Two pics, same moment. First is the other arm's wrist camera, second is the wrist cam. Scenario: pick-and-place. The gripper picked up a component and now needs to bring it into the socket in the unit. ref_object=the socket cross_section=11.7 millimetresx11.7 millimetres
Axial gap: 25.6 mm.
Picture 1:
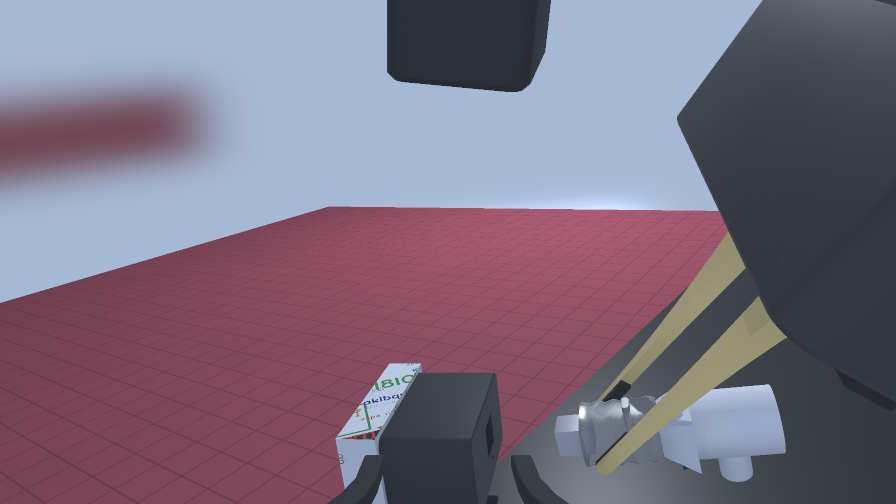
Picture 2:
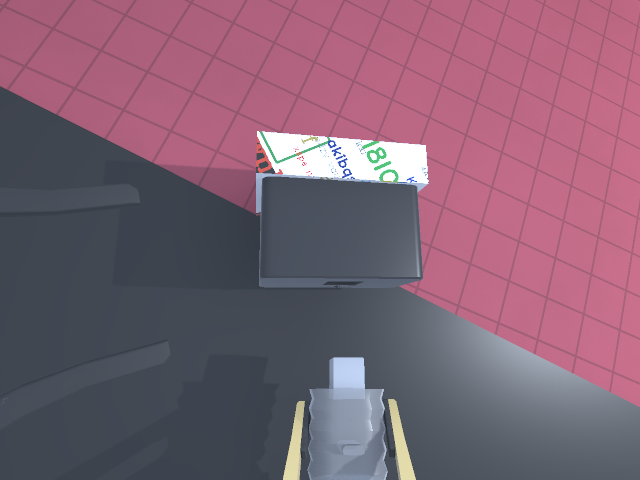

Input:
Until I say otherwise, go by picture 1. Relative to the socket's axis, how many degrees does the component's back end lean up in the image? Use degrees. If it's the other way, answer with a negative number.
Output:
5.7

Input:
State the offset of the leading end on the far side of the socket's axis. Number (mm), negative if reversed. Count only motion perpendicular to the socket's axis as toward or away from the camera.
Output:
0.6

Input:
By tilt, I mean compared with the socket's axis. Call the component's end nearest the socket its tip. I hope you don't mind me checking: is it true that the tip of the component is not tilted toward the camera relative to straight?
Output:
Yes

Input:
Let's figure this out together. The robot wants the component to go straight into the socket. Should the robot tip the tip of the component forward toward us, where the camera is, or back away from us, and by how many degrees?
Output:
Forward toward us, 6.7 degrees.
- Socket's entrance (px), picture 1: [489, 435]
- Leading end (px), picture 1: [558, 436]
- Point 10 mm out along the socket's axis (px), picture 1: [516, 436]
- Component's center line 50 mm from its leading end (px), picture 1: [702, 424]
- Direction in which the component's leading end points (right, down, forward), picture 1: [-0.93, 0.18, 0.33]
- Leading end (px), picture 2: [346, 358]
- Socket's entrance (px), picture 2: [342, 283]
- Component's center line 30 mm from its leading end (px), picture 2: [347, 458]
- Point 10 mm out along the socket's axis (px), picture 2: [343, 311]
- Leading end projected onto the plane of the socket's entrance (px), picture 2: [344, 283]
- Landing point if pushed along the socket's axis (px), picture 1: [490, 434]
